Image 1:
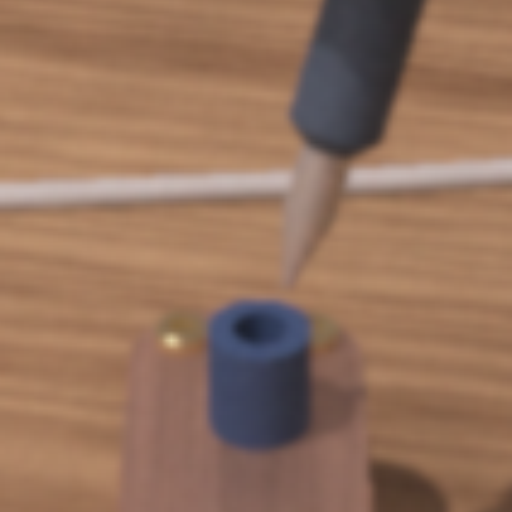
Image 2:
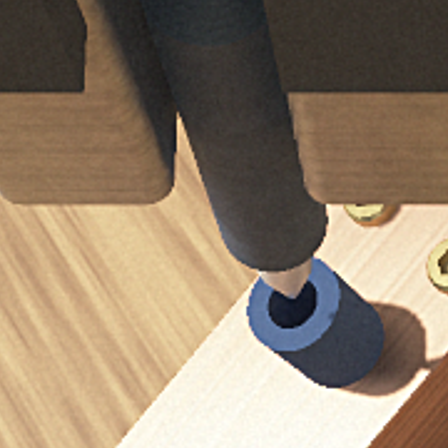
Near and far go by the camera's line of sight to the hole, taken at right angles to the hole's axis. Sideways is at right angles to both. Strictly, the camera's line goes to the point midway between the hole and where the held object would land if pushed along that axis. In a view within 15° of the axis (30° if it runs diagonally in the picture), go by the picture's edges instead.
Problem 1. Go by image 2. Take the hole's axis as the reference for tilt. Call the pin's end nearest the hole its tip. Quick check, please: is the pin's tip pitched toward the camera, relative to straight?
No
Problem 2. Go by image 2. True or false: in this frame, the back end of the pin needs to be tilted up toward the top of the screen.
False
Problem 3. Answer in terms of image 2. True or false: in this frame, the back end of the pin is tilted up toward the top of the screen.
True
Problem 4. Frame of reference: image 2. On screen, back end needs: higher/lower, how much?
Lower, 13.0°
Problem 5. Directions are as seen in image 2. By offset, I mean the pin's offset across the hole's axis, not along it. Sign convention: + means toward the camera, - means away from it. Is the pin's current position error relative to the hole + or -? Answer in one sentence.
The error is +.
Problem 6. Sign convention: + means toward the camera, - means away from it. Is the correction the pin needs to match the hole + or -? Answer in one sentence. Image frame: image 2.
The correction is -.
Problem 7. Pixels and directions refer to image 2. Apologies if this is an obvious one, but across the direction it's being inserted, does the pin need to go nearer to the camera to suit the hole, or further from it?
further
